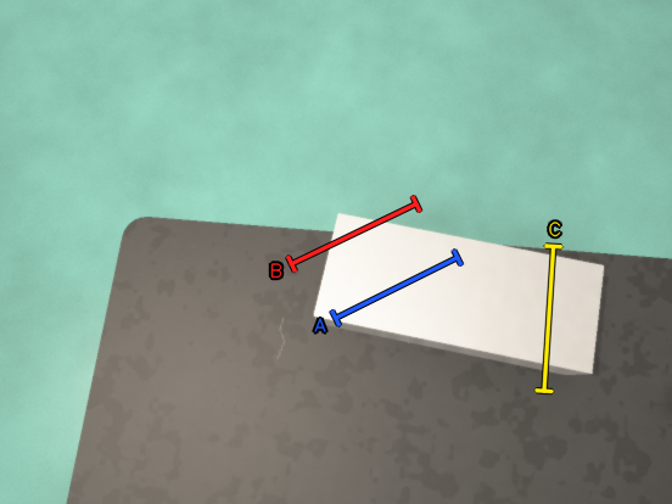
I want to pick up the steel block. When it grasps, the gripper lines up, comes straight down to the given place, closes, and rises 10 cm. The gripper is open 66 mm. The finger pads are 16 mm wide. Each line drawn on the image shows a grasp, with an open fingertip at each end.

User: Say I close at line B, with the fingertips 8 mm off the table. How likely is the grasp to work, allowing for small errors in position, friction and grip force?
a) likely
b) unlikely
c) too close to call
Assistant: b
